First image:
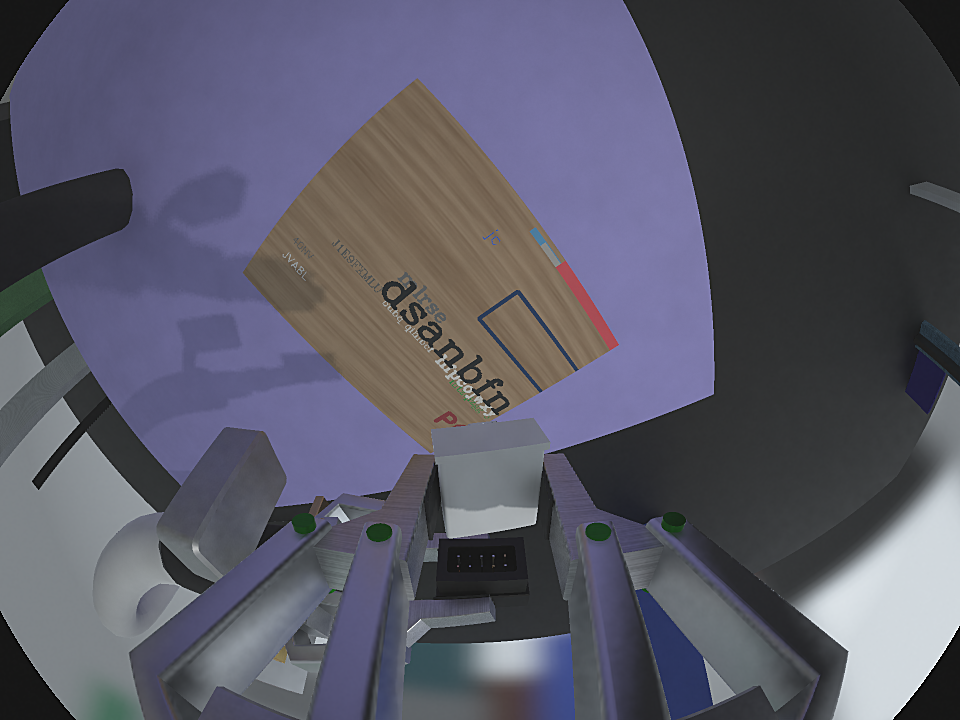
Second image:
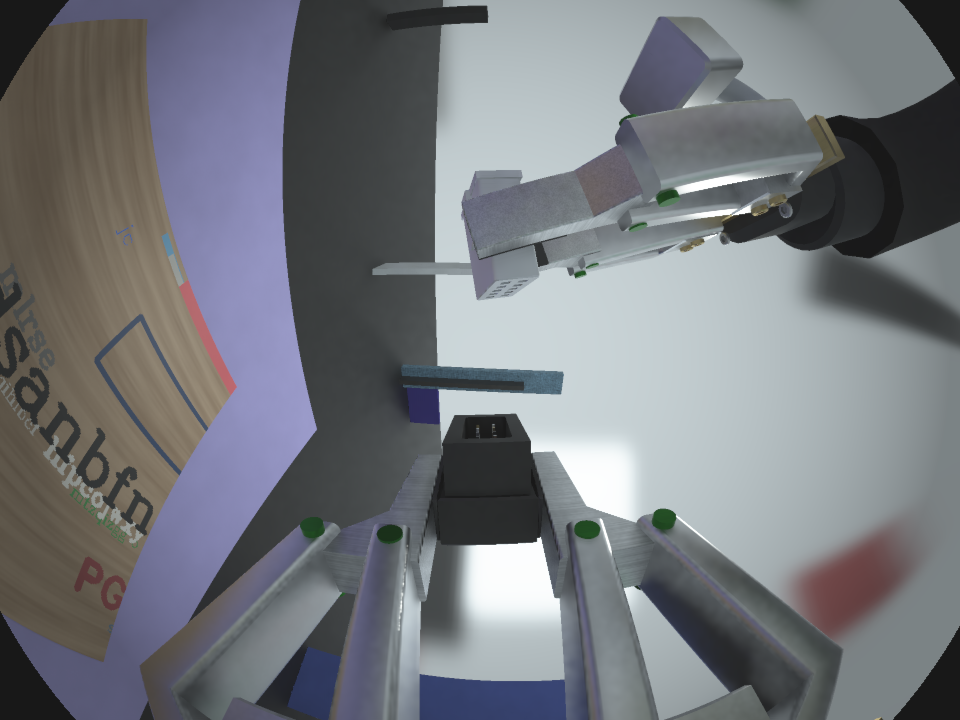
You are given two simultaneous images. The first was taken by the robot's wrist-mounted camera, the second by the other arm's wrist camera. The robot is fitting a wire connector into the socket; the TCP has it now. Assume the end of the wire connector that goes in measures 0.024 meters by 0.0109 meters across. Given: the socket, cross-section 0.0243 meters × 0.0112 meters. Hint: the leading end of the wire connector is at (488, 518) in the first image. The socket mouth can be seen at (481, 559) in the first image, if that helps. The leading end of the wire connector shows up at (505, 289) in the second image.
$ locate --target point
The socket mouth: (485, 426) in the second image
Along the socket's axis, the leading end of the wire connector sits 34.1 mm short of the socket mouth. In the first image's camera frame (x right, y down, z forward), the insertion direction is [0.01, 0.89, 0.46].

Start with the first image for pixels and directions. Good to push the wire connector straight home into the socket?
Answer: No. Tilt the wire connector's tail end 8° to the near side, pivoting on its leading end. Turn it 11° clockwise, as seen from its tail end. Shift the wire connector 2.3 mm left and 5.8 mm to the far side. Then slide it straight in.

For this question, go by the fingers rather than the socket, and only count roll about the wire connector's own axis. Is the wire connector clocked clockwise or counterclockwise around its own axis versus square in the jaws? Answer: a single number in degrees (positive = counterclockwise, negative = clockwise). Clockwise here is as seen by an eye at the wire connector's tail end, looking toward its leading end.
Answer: +13

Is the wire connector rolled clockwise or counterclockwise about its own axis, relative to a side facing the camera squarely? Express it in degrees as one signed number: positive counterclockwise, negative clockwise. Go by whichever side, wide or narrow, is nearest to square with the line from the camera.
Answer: +13
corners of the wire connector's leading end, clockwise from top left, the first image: (442, 510), (524, 498), (537, 524), (447, 539)
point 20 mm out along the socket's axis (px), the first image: (480, 529)
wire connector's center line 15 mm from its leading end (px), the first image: (488, 477)
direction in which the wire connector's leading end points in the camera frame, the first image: [0.00, 0.94, 0.33]
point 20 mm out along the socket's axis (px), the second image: (483, 345)
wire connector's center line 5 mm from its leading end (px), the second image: (501, 271)
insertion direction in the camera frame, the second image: [0.02, 1.00, 0.01]
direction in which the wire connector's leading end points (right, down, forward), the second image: [0.16, 0.99, 0.01]
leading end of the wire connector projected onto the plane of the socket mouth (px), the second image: (508, 423)
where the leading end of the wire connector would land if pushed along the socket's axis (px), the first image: (488, 572)
